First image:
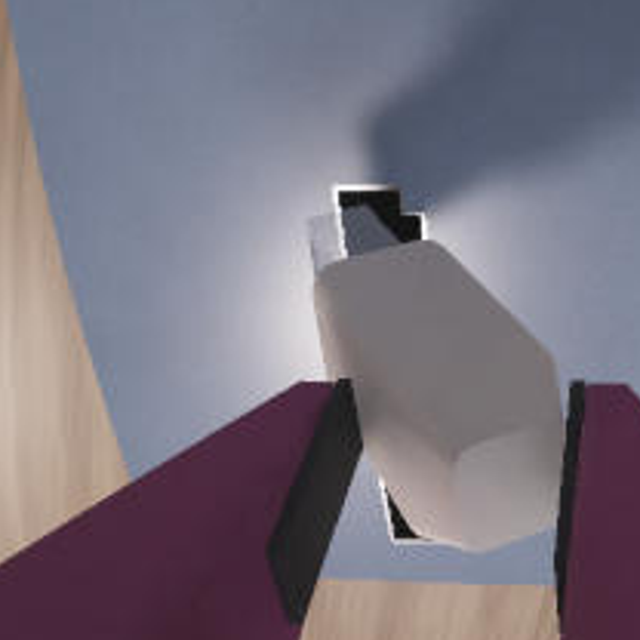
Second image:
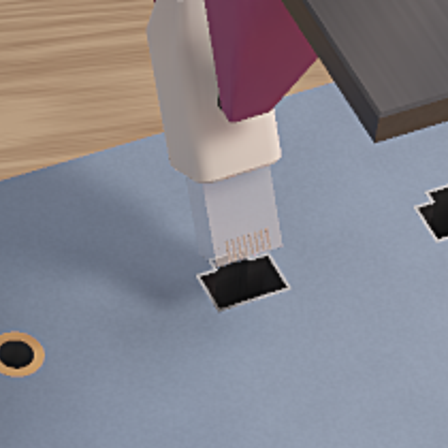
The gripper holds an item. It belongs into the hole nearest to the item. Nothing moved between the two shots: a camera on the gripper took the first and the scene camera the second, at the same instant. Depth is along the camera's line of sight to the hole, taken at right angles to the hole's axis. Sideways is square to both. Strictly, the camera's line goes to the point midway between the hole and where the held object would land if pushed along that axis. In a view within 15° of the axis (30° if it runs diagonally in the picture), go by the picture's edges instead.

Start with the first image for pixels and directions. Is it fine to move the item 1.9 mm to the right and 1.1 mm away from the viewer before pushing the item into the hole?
No. Swing the item's tail end 25° to the left and 18° away from the viewer, pivoting on its leading end. Then make that move, and push it straight in.
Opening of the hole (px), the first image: [373, 238]
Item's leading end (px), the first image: [342, 261]
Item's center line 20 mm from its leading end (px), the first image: [403, 344]
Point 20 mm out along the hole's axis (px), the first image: [328, 327]
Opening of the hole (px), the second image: [243, 282]
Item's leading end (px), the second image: [241, 252]
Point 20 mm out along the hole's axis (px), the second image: [255, 199]
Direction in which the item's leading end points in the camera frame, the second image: [0.11, 0.85, 0.51]
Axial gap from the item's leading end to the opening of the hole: 9.5 mm
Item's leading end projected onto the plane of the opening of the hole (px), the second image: [235, 290]
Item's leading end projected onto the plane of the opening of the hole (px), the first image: [363, 223]
